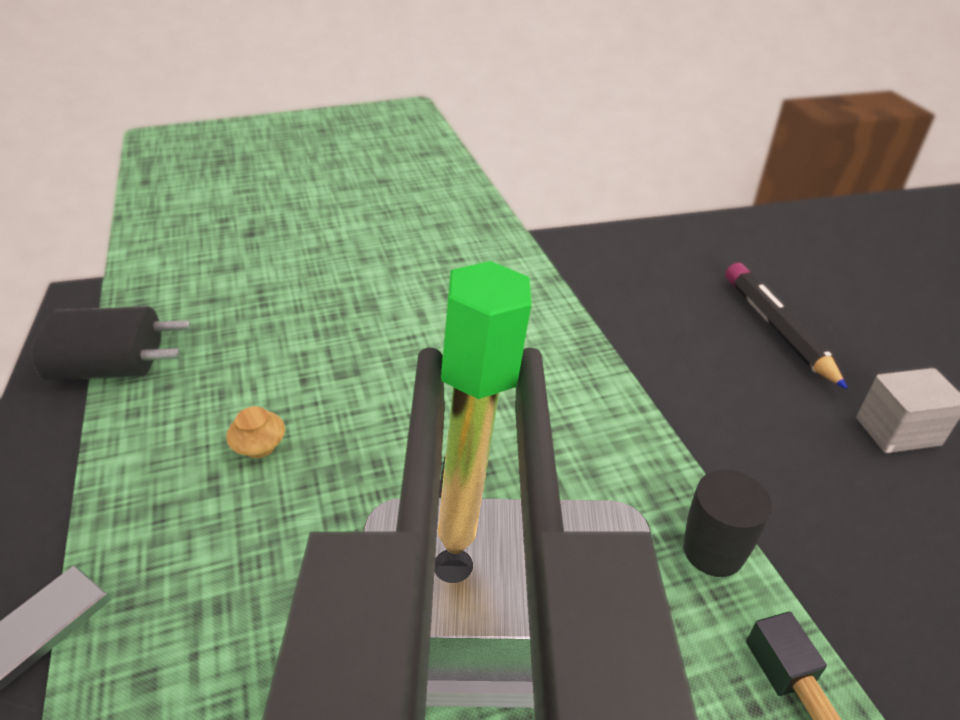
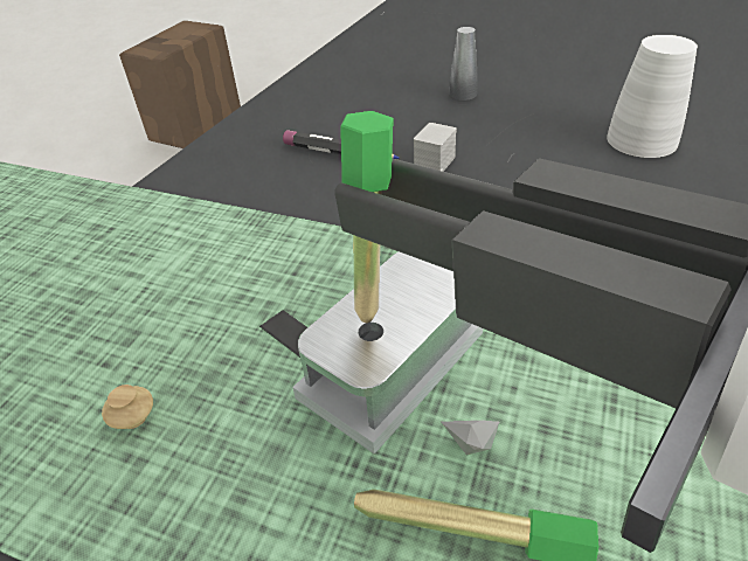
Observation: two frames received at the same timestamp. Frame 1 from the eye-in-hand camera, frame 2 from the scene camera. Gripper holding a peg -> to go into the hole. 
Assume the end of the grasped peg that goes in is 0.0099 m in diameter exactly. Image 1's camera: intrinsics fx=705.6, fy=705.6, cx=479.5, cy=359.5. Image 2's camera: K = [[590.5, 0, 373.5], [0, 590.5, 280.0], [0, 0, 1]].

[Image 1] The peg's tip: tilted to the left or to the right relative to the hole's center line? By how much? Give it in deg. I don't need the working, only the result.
5 deg left
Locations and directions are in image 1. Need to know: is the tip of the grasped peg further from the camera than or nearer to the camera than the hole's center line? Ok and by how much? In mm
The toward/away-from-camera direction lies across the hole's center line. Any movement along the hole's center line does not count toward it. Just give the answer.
2.3 mm further
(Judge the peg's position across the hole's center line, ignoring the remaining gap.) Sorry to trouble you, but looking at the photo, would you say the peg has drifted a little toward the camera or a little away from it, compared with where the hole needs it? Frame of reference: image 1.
away
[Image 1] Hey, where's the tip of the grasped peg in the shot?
(455, 545)
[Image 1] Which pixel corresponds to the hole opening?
(453, 565)
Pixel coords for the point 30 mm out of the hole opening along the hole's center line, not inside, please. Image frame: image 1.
(450, 493)
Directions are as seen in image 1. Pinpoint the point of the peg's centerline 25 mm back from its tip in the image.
(463, 484)
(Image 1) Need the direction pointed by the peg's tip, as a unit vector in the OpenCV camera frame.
[-0.10, 0.75, 0.65]
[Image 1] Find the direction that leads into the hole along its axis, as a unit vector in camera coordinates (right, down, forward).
[-0.01, 0.76, 0.65]
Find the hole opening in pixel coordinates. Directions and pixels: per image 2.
(370, 331)
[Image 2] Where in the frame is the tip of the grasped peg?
(366, 318)
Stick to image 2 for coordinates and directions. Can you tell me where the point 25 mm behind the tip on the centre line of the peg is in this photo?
(366, 268)
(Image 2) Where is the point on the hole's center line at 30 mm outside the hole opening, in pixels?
(366, 276)
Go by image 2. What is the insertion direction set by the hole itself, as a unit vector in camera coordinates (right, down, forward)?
[0.05, 0.74, 0.67]
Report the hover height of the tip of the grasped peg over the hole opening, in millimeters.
5.7
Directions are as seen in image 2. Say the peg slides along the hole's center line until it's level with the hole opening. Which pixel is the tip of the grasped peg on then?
(367, 328)
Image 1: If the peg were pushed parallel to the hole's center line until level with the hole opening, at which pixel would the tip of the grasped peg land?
(455, 557)
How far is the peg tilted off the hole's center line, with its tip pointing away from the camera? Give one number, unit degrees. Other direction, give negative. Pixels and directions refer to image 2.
-4
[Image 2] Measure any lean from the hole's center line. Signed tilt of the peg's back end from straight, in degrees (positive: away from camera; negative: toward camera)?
+4°
